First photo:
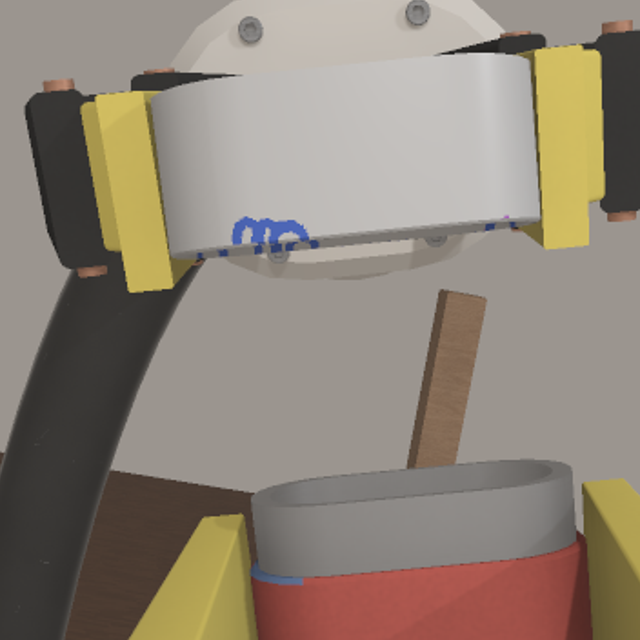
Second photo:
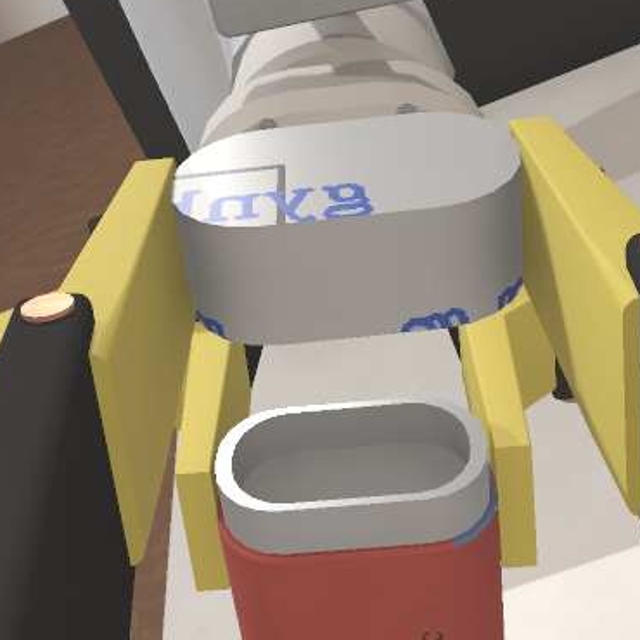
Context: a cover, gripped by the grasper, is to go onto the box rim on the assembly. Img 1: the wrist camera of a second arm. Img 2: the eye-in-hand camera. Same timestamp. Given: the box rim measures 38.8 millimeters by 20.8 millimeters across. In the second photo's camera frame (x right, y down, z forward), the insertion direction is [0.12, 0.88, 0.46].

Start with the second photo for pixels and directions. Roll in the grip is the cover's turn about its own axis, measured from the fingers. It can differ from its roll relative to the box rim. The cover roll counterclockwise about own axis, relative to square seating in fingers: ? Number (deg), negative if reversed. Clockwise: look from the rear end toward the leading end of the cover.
-1

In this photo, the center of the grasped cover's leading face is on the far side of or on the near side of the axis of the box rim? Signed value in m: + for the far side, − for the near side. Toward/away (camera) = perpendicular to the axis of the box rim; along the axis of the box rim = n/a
0.0000

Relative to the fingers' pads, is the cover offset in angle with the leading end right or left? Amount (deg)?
0°

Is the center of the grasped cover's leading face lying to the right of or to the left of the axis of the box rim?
Right
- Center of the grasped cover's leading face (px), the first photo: (355, 240)
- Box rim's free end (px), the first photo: (410, 481)
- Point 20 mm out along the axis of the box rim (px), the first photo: (395, 315)
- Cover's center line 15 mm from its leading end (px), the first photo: (342, 106)
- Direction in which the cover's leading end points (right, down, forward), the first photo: [0.10, 0.98, 0.18]
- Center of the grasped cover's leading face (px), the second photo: (356, 280)
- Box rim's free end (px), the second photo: (349, 450)
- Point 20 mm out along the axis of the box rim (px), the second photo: (335, 338)
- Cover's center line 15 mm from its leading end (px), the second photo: (345, 180)
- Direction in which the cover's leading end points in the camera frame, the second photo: [0.12, 0.88, 0.46]
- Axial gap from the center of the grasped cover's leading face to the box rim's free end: 0.0290 m
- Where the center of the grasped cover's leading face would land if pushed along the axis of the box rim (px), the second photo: (375, 447)
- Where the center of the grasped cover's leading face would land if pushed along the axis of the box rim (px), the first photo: (379, 484)

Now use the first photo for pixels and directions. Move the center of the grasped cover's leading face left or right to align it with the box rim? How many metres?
Right, 0.0038 m
